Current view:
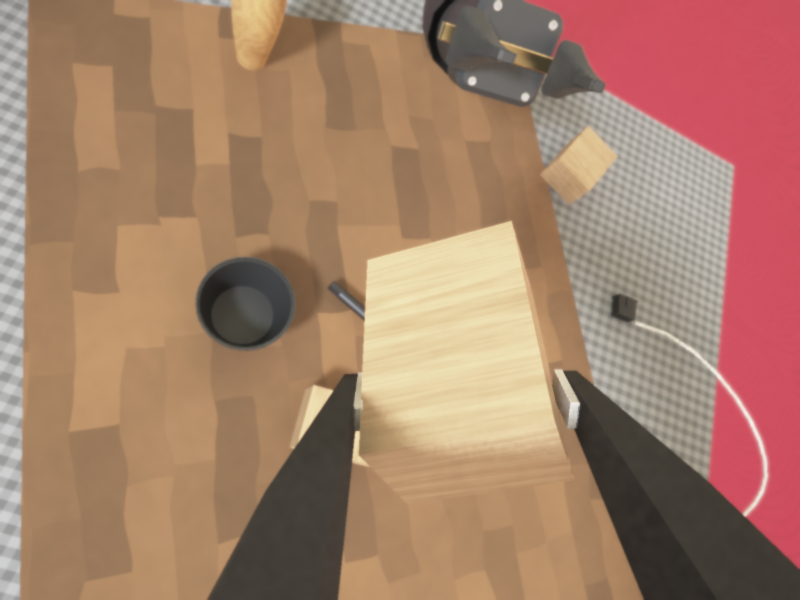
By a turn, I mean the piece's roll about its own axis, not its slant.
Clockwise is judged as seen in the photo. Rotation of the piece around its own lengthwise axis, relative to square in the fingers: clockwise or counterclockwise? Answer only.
Counterclockwise
